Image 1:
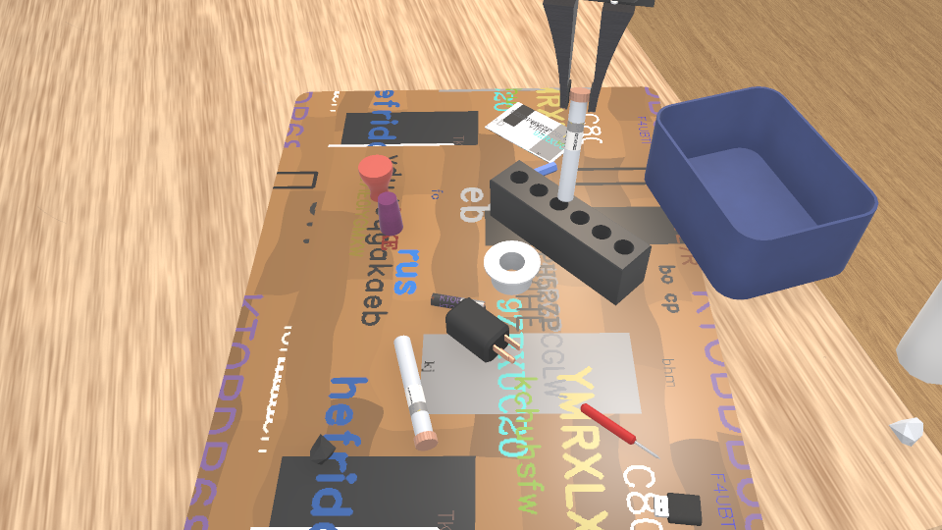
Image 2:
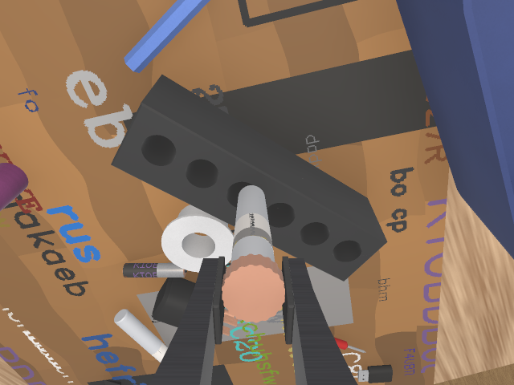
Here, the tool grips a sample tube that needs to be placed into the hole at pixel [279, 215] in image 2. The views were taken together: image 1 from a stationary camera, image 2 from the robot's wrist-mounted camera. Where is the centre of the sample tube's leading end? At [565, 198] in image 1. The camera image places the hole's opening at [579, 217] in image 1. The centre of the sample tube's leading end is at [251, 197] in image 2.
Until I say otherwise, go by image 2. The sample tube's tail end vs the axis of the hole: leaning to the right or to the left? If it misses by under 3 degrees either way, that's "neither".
neither
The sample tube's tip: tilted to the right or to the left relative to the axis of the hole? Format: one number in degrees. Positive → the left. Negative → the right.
+2
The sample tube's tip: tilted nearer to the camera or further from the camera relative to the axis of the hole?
Further
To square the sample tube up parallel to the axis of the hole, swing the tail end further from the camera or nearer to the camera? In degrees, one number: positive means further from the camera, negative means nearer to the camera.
+18
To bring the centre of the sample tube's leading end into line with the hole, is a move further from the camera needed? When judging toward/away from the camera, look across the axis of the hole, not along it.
Yes
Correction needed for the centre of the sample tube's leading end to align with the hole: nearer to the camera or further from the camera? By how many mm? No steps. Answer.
15.2 mm further
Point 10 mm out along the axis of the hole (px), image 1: [580, 209]
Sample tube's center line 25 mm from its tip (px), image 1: [569, 171]
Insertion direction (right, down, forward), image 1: [0.03, 0.65, 0.76]
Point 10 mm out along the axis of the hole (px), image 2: [280, 227]
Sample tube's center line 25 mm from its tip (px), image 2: [251, 213]
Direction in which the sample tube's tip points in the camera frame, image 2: [-0.01, -0.26, 0.96]
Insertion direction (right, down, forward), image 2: [0.00, -0.56, 0.83]
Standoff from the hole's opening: 4.9 mm
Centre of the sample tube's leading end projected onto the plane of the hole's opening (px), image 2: [251, 192]
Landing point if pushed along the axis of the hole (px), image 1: [564, 203]
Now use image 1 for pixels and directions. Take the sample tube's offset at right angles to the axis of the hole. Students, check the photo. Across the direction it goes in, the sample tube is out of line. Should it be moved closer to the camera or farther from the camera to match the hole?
Closer
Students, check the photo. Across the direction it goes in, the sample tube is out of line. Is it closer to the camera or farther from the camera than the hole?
Farther
